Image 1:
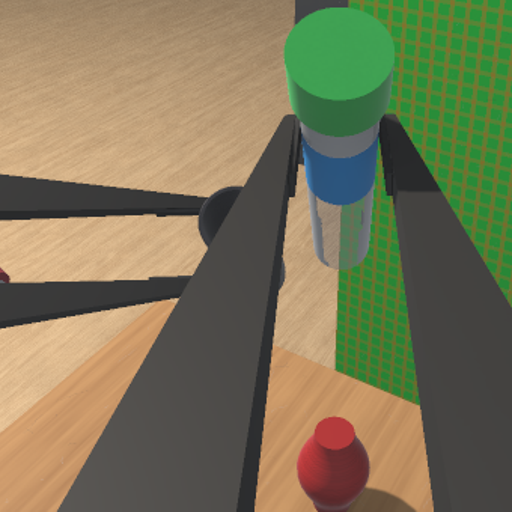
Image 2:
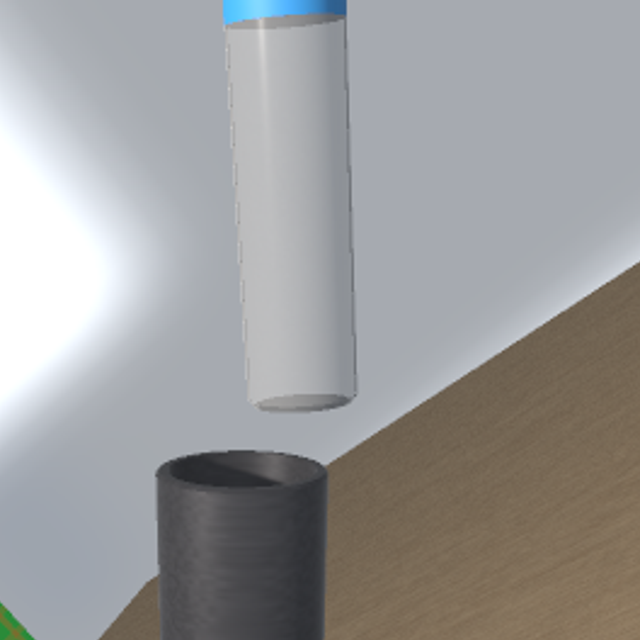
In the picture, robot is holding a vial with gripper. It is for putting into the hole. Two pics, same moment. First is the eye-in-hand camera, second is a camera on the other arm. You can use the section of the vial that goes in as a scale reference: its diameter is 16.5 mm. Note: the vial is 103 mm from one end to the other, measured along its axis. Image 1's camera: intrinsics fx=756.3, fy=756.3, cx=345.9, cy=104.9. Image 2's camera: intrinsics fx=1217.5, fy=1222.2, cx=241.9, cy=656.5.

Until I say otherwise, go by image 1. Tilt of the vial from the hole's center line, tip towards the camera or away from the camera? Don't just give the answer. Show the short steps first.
If it were straight, the vial would be seen about 15° from end-on
It's seen about 19° from end-on
Its tail end leans 19 - 15 = 4° away from the camera, so its tip points towards the camera
=> towards
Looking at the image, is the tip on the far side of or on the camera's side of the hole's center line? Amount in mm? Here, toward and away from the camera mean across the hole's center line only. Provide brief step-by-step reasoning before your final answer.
Image 1: tip at (341, 243), hole at (233, 219)
Image 2: tip at (302, 403), hole at (242, 468)
Let g be the gap along the axis, d the offset away from image 1's camera, and s the offset to the right in image 1
s ≈ 29.4 mm
In image 1 it looks -19.8 mm out along the axis: 0.32 g + 0.93 d - 0.18 s = -19.8
In image 2 it looks 9.8 mm out along the axis: 0.97 g - 0.05 d + 0.23 s = 9.8
Solving: g = 2.3 mm, d = -16.4 mm
=> camera's side, 16.4 mm
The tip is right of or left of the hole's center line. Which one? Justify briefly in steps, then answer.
Tip at (341, 243), hole at (233, 219)
Gap along the axis ≈ 2.3 mm
Pushed straight in, it lands at (341, 245)
Its miss has a component of 98.3 px right
Scale that way ≈ 3.34 px/mm
Offset = 98.3 / 3.34 = 29.4 mm
=> right
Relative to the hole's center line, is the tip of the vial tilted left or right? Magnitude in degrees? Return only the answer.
left, 1°
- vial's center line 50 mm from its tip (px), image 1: (340, 174)
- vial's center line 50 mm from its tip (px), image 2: (285, 30)
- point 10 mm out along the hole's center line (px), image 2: (242, 388)
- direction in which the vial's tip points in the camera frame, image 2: [0.06, 0.92, 0.38]
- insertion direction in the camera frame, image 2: [0.00, 0.93, 0.38]
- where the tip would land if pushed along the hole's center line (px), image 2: (302, 418)
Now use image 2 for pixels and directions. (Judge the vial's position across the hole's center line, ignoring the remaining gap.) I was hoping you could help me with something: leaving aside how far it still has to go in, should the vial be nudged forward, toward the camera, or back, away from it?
forward
